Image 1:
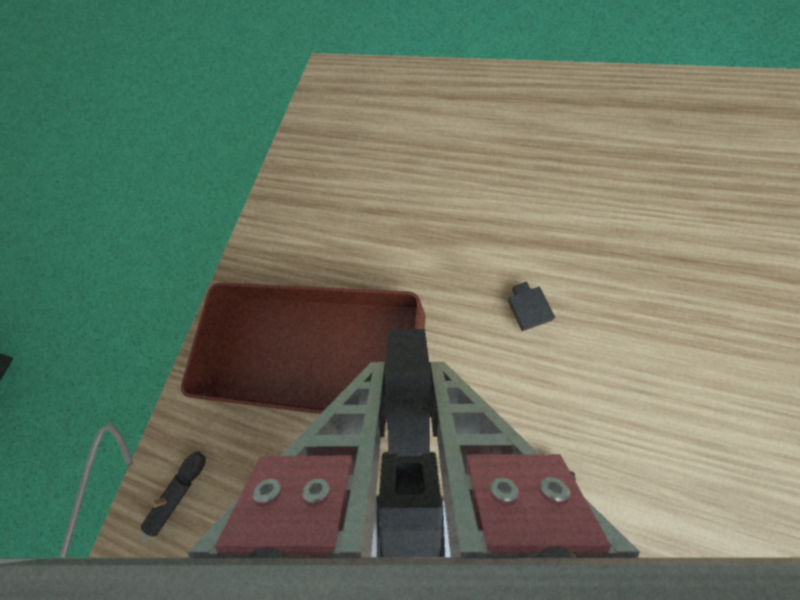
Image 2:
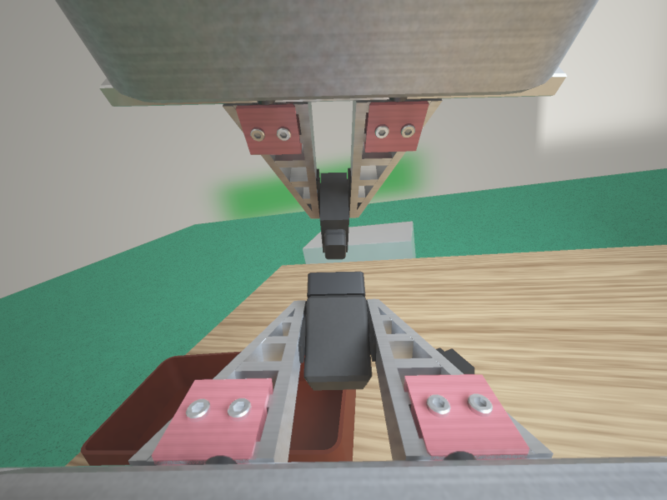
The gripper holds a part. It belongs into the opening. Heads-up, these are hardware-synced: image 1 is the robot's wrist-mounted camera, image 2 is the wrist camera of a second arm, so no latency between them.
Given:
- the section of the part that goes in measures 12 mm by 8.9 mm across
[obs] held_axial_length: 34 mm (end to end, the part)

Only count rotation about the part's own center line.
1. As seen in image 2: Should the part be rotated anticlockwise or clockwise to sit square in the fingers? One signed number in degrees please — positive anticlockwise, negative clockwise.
0
